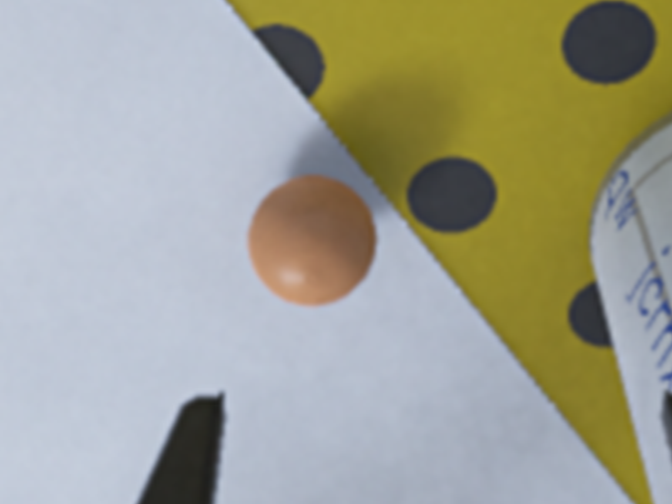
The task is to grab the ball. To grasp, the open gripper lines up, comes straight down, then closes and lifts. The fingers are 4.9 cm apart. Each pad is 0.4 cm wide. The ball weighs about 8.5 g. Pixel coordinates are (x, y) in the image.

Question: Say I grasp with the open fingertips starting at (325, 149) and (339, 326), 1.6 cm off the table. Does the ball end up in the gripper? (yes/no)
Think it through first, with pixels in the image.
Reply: Way in: clear.
The fingers overlap it by 1.3 cm from their tips.
Width at the pads: 2.8 cm
Once gripped, the pads press on it about 15° from head-on.
Weight: about 8.5 g
Center of mass: (312, 240), 0.5 cm horizontally from the middle of where it's gripped
The pads can hold that.
Answer: yes
